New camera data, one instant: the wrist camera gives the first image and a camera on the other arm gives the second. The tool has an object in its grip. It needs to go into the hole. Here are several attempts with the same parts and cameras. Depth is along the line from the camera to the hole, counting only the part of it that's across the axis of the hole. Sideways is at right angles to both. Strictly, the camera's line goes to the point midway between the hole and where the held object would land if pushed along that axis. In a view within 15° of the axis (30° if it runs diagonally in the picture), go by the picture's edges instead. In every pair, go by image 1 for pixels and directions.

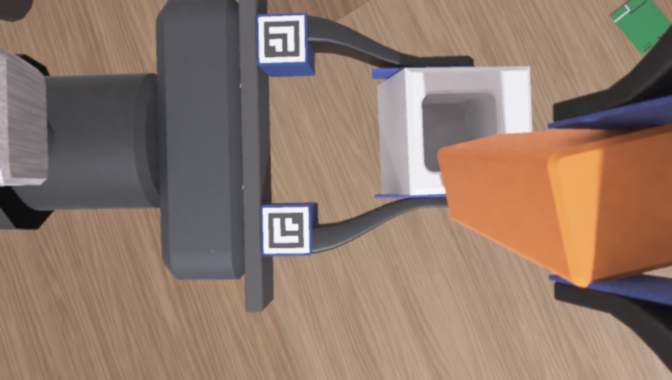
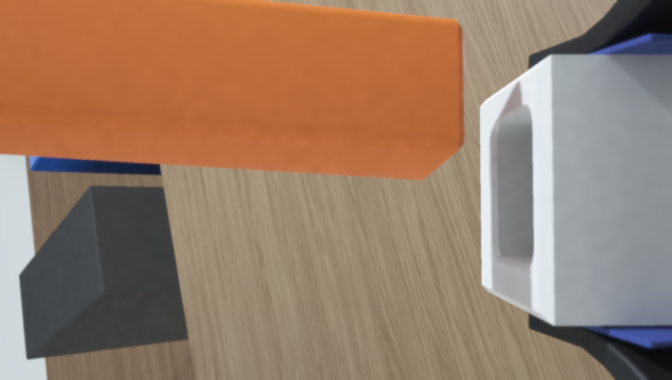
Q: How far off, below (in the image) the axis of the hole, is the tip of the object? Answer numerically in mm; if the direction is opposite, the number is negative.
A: 15

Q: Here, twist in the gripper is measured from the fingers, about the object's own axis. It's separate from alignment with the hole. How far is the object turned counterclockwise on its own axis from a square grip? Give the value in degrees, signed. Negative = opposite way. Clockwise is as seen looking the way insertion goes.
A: 13

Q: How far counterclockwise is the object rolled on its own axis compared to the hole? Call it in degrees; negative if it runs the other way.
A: 11
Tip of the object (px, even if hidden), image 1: (479, 177)

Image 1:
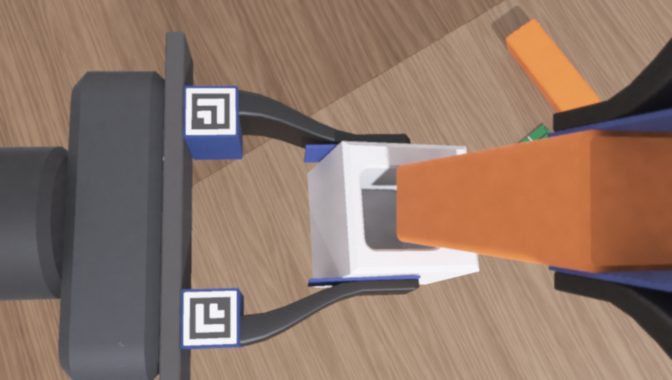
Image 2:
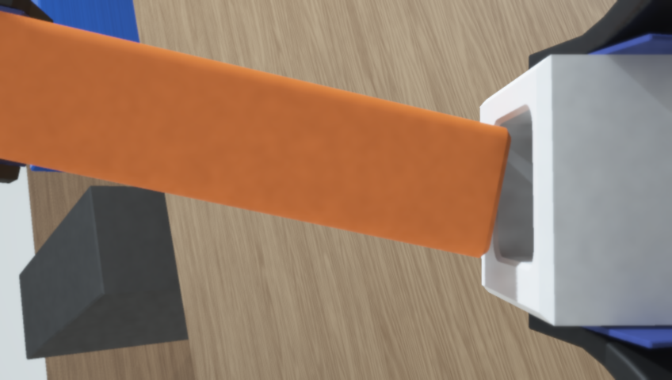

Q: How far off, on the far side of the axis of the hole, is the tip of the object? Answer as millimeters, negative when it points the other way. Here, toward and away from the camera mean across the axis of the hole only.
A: 8

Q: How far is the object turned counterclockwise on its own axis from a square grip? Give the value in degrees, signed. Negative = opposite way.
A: 0

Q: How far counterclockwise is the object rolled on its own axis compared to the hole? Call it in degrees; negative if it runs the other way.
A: 0
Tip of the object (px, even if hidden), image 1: (431, 203)

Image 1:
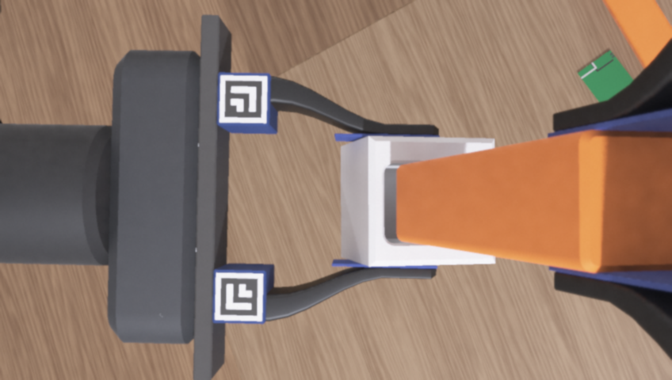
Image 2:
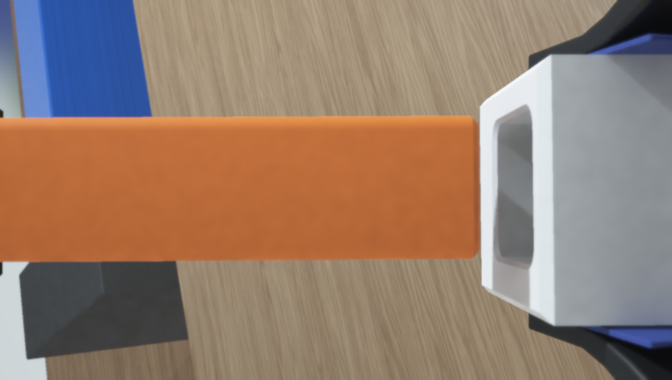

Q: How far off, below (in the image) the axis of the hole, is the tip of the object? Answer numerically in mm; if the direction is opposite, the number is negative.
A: 0

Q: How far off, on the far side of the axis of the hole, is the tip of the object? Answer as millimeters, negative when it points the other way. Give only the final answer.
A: 0

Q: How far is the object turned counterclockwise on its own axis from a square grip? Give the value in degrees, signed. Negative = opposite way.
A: 0

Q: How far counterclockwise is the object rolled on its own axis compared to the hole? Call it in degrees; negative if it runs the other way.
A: 0
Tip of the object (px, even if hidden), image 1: (431, 203)

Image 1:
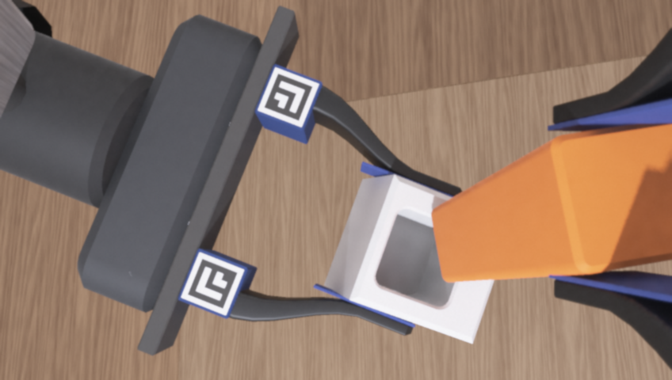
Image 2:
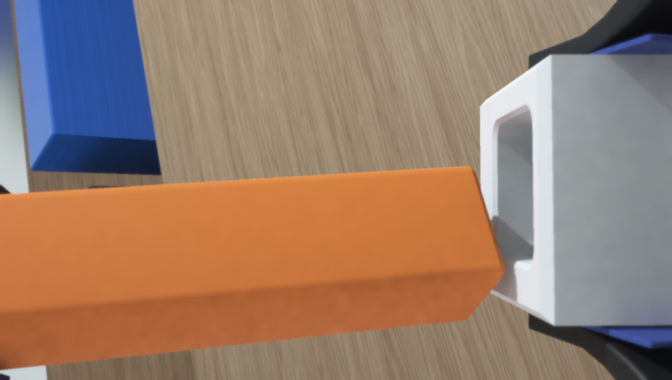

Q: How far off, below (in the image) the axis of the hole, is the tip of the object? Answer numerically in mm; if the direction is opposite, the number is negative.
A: -8

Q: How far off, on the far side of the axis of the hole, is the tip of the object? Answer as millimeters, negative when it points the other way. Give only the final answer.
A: 13

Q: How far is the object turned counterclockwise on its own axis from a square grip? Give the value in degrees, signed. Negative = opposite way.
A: 9

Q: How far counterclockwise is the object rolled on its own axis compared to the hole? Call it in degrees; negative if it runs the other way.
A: 29
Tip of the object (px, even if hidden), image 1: (472, 239)

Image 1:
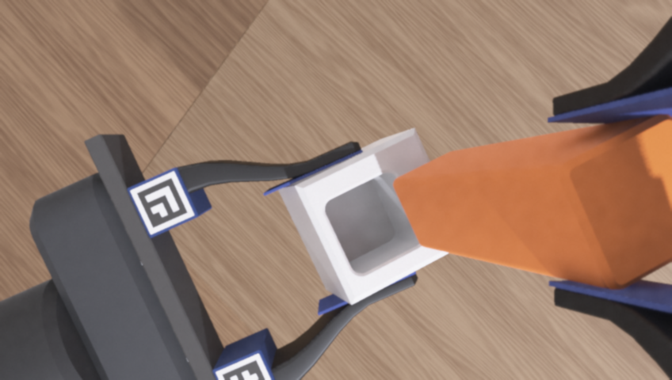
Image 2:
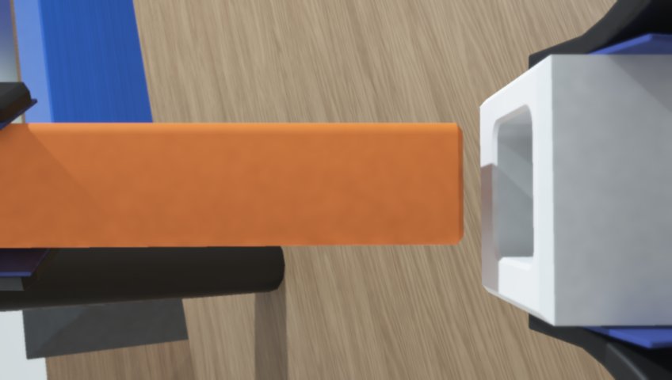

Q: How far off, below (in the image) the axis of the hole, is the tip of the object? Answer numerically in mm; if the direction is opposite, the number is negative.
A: -8

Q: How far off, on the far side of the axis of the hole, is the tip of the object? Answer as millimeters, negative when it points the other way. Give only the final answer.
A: 18

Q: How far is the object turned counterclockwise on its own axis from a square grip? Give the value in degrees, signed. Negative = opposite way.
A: 26

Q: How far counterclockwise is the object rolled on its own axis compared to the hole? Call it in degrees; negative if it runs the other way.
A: 0
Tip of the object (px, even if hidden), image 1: (438, 199)
